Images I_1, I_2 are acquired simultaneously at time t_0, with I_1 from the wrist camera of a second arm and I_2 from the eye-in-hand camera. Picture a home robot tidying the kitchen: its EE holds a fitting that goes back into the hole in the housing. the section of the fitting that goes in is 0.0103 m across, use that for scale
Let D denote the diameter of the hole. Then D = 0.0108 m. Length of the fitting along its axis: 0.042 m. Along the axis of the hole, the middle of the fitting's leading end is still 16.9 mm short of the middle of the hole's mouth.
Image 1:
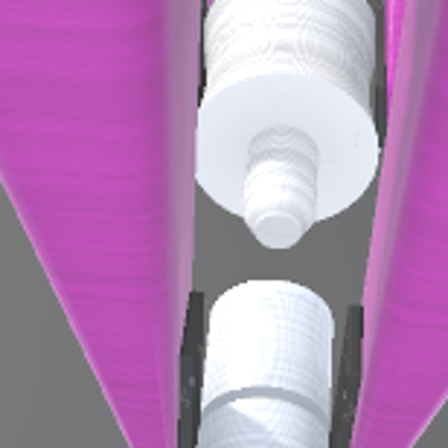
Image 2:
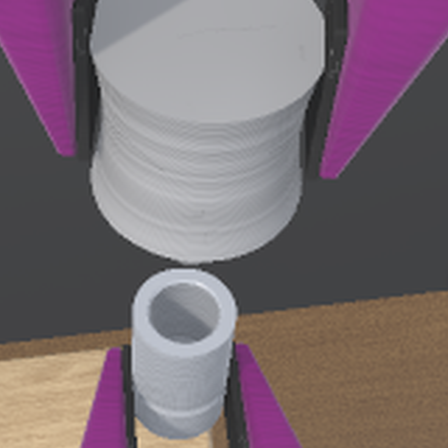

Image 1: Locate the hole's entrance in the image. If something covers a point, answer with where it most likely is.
[271, 323]
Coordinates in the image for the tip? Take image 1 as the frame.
[277, 232]
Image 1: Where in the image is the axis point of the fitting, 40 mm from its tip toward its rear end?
[289, 53]
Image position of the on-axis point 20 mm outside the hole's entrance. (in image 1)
[278, 216]
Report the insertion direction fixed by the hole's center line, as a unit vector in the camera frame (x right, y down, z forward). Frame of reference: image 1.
[-0.07, 0.83, -0.56]
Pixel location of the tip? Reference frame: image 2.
[190, 246]
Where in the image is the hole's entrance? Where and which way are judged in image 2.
[184, 311]
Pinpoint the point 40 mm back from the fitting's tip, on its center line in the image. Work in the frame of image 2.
[207, 46]
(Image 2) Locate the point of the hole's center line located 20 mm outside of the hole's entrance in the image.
[191, 233]
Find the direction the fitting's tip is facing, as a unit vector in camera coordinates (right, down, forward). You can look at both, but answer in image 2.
[-0.04, 0.65, 0.76]
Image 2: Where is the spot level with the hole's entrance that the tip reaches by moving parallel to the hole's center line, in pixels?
[184, 311]
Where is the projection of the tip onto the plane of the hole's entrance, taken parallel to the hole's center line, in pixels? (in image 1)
[271, 323]
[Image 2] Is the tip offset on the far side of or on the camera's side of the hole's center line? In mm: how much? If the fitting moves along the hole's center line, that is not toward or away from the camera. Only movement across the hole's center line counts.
0.0 mm
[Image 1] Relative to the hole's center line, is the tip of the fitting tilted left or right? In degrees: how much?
0 degrees
